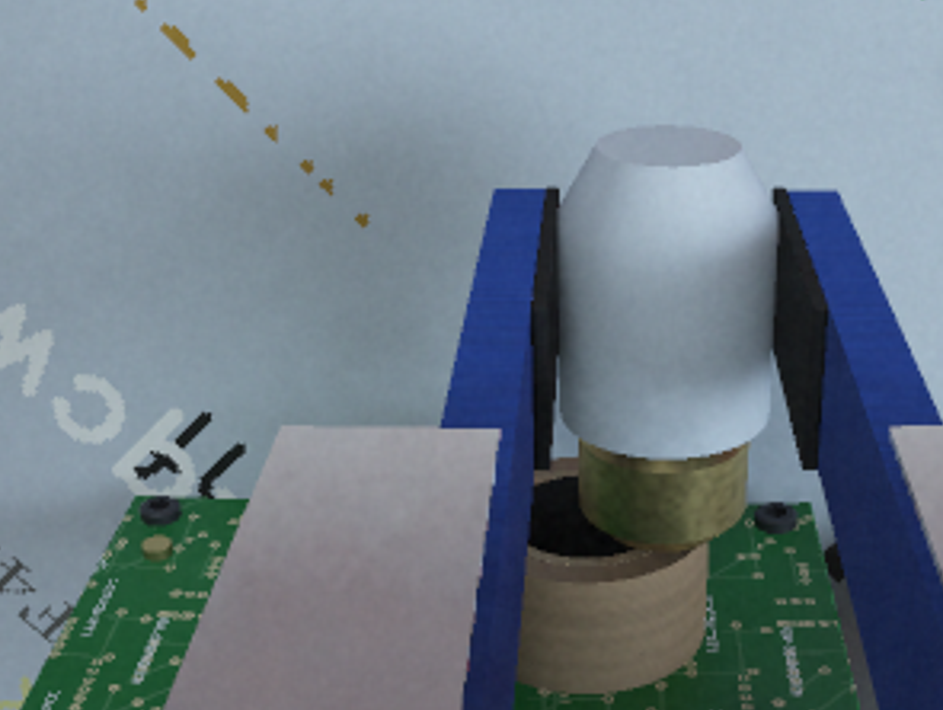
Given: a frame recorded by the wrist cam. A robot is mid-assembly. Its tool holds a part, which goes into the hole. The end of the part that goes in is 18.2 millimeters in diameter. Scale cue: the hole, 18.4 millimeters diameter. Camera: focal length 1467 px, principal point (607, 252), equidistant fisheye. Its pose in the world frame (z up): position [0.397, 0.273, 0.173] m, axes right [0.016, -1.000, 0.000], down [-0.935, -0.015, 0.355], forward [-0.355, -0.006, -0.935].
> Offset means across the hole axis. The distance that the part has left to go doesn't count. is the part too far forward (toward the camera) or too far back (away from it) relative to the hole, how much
too far forward, 5.7 mm
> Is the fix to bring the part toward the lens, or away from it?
Away from the lens, 5.7 mm.
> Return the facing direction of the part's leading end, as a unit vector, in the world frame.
[-1.00, -0.02, 0.00]
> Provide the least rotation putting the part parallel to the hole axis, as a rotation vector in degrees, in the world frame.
[0, 0, 0]
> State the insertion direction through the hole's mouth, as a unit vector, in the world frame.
[-1.00, -0.02, 0.00]
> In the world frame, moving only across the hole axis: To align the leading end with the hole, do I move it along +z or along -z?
-z
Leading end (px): (662, 521)
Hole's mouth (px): (586, 515)
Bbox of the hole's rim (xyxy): [506, 476, 666, 558]
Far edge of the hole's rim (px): (588, 475)
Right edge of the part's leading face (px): (720, 521)
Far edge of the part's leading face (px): (661, 492)
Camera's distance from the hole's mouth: 16.8 cm
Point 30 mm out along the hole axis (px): (584, 271)
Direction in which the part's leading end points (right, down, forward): [0.00, 0.93, 0.35]
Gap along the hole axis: 2.7 mm
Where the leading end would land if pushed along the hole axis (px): (662, 542)
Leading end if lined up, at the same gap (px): (586, 494)
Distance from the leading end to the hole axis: 10.3 mm
